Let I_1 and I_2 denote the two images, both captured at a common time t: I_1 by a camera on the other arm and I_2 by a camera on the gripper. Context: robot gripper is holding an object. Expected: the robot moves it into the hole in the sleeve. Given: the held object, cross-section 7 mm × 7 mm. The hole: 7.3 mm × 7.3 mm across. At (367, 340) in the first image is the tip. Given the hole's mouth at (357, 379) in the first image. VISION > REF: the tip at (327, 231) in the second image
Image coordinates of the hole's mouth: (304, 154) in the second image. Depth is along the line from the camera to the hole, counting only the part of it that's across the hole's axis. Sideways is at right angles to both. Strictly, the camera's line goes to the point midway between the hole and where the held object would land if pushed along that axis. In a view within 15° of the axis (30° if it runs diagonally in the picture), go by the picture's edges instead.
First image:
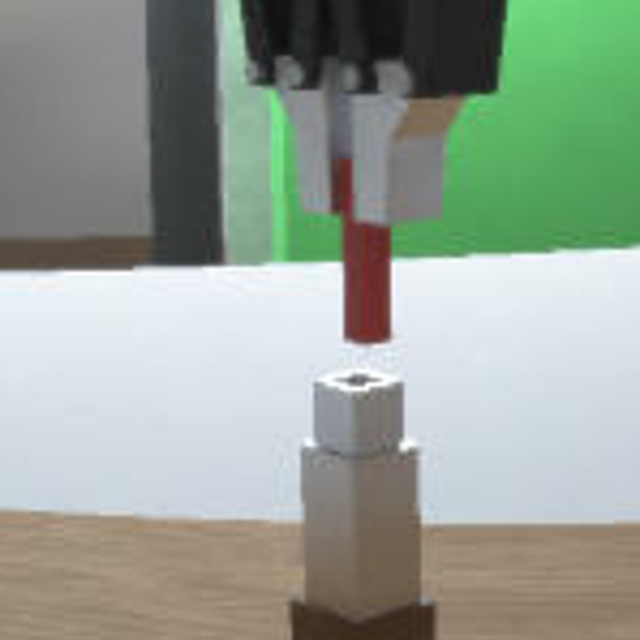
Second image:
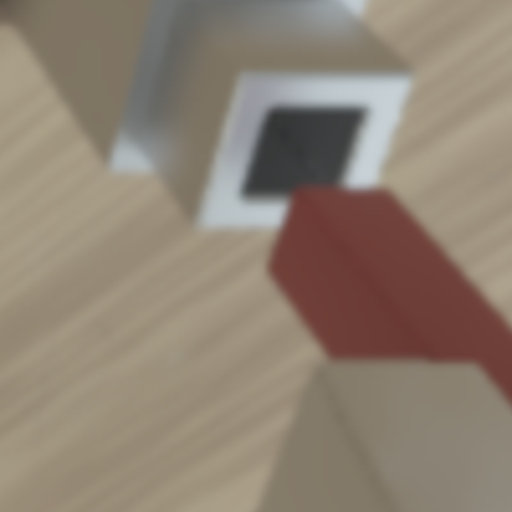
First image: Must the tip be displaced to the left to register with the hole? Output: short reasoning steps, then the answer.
Tip at (367, 340), hole at (357, 379)
Gap along the axis ≈ 7.9 mm
Pushed straight in, it lands at (368, 379)
Its miss has a component of 10.6 px to the right
Scale that way ≈ 5.14 px/mm
Offset = 10.6 / 5.14 = 2.1 mm
So: yes
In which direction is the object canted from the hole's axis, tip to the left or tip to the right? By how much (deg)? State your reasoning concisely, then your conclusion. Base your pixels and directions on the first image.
Tip at (367, 340)
20 mm back along its center line: (366, 239)
If it were straight, that would be at (365, 238)
The difference has a component of 0.6 px to the right
At about 5.22 px/mm, that's 0.6 / 5.22 = 0.1 mm
Its rear end leans asin(0.1 / 20) = 0° that way
So: 0°
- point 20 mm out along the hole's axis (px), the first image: (355, 279)
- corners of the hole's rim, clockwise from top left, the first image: (331, 379), (360, 373), (384, 380), (355, 387)
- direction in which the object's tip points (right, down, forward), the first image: [0.01, 1.00, 0.08]
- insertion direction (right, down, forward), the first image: [0.02, 1.00, 0.07]
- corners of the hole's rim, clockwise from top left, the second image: (269, 108), (369, 108), (337, 199), (240, 199)
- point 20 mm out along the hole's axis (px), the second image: (432, 304)
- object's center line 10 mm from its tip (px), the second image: (390, 310)
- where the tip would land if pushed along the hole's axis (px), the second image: (282, 176)
